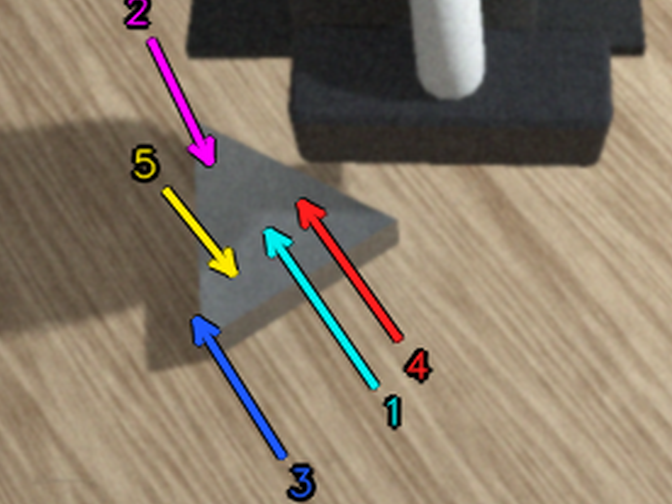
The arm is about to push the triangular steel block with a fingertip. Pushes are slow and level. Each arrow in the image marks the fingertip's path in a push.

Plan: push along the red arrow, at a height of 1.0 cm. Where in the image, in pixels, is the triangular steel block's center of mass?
(267, 234)

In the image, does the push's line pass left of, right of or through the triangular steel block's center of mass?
Right of it

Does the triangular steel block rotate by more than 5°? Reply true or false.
true
